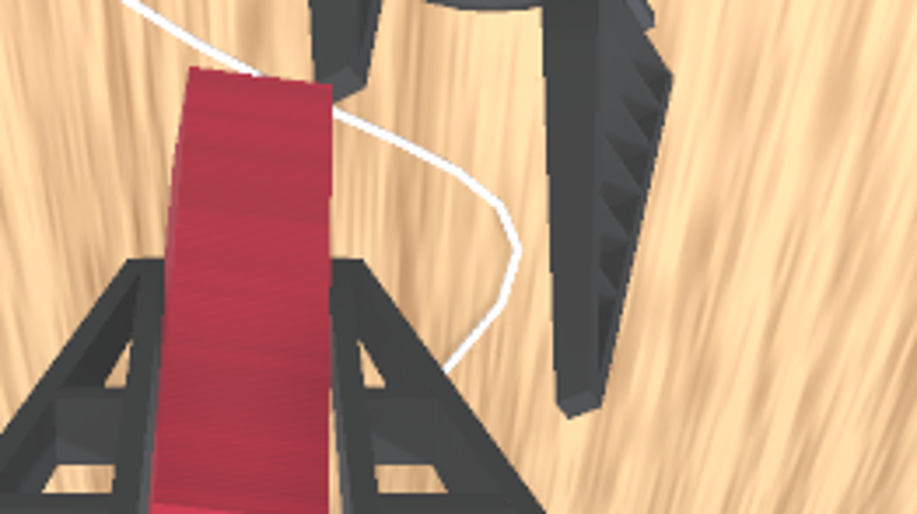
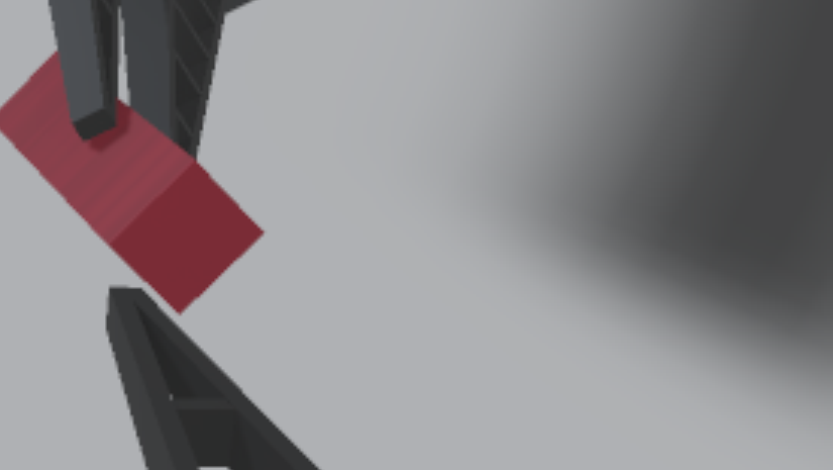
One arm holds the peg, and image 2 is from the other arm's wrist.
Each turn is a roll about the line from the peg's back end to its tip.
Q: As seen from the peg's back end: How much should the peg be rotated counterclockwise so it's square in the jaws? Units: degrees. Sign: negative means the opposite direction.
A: 8
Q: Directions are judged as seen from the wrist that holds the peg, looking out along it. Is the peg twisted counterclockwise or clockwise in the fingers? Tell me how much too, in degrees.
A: clockwise, 8°
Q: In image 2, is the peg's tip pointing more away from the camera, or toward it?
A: toward
